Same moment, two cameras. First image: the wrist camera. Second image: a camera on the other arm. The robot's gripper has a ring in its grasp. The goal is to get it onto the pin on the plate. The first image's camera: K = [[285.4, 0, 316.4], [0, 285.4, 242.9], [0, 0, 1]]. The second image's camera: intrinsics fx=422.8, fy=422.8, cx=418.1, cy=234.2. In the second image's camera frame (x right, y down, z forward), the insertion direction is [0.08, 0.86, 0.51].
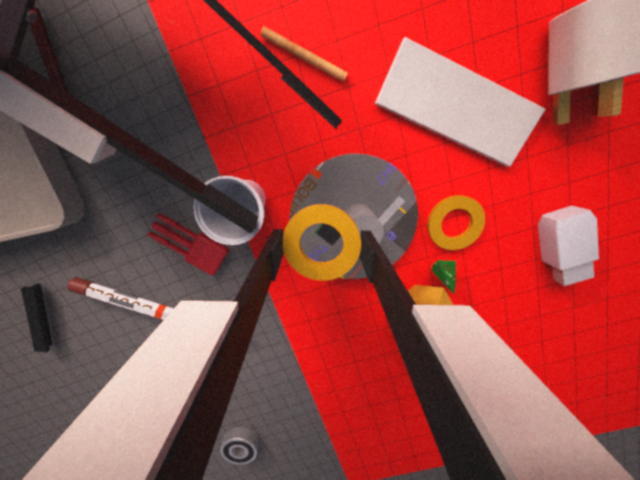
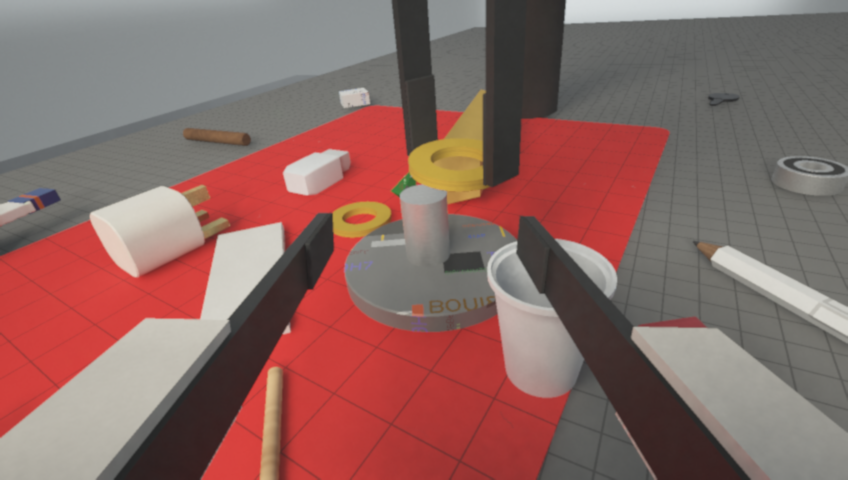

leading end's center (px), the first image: [321, 242]
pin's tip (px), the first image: [364, 233]
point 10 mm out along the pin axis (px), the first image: [367, 238]
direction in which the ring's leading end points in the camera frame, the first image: [0.09, -0.31, 0.95]
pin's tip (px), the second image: [423, 194]
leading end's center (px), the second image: [458, 167]
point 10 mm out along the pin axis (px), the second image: [421, 172]
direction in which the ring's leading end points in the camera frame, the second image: [0.04, 0.82, 0.57]
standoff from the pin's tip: 18.2 mm
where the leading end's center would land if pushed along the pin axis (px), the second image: [460, 211]
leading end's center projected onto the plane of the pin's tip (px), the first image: [321, 231]

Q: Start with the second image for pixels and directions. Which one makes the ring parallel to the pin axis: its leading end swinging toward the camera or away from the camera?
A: toward

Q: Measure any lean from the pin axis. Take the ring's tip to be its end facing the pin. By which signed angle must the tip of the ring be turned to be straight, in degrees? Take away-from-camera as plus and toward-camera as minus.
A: -4°

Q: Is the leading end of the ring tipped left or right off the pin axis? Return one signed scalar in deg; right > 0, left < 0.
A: -3

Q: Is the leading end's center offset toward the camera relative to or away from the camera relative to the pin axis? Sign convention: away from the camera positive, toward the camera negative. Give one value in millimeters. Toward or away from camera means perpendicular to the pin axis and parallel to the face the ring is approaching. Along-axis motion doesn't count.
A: -18.2

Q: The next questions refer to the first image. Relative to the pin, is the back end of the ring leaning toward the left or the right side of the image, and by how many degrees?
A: Toward the left side, 4 degrees

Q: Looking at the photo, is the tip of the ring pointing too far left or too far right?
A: It's pointing too far right.
